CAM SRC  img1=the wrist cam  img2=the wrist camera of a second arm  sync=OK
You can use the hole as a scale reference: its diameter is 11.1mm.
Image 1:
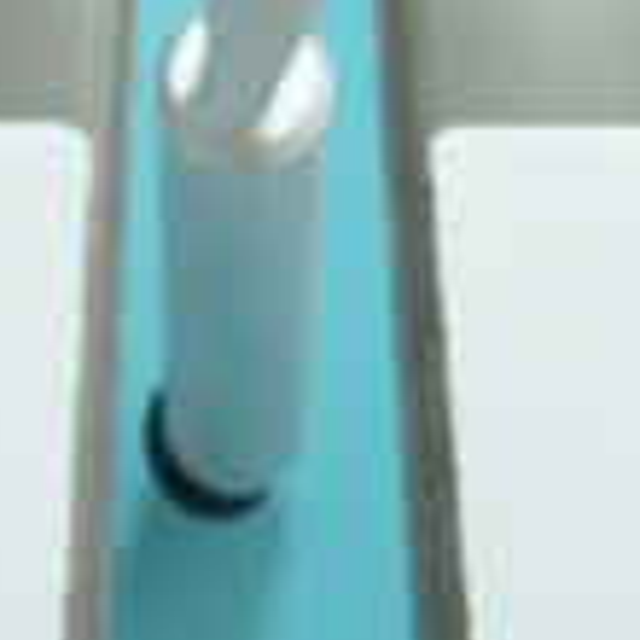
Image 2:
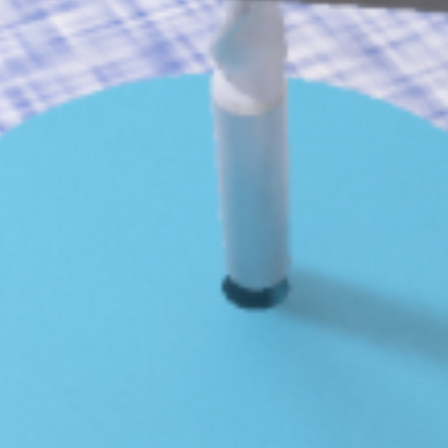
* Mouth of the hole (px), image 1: [213, 439]
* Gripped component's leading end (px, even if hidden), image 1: [237, 419]
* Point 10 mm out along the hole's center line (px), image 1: [248, 383]
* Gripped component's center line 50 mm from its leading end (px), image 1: [243, 57]
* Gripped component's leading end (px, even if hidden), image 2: [257, 264]
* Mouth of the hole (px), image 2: [255, 287]
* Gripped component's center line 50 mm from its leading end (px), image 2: [248, 71]
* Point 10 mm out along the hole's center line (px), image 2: [256, 241]
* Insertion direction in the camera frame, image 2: [0.02, 0.72, 0.69]
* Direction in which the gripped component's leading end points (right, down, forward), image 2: [0.07, 0.52, 0.85]
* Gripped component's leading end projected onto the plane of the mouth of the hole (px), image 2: [257, 284]
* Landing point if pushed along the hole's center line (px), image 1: [222, 442]
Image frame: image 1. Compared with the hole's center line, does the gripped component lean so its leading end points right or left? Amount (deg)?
Right, 15°
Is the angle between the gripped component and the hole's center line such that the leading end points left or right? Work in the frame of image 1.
Right
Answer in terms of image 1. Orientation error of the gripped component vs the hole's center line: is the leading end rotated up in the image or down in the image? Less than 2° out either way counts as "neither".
neither
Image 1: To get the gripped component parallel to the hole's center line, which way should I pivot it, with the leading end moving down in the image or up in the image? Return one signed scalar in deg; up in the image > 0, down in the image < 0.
0
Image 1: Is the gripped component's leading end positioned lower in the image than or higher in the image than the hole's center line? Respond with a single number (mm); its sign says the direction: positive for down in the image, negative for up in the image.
0.2
